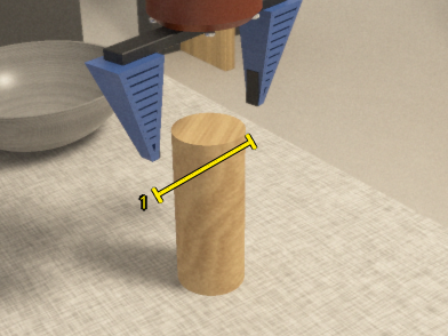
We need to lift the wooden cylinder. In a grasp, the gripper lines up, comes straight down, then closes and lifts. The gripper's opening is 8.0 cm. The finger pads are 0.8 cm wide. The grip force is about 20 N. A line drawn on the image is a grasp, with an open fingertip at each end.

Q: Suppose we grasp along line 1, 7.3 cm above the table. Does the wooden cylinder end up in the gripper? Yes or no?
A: Yes
